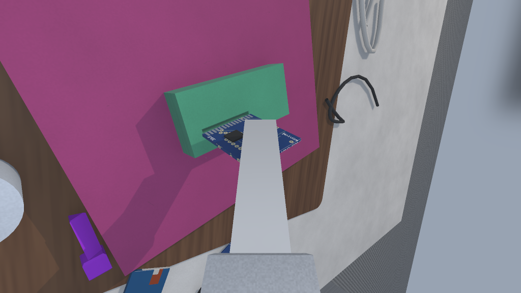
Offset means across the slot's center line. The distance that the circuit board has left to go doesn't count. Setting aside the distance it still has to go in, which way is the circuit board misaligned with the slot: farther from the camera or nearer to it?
Nearer
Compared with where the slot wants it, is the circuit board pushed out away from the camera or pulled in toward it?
Pulled in
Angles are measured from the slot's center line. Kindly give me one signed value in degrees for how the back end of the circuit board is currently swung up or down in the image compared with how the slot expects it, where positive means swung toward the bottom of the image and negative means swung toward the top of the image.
+12°
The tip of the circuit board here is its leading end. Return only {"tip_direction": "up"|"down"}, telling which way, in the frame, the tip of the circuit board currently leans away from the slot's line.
{"tip_direction": "up"}
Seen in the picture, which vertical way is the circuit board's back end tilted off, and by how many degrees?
Down, 12°
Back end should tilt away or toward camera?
toward
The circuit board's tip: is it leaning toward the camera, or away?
toward
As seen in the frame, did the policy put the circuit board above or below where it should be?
Below
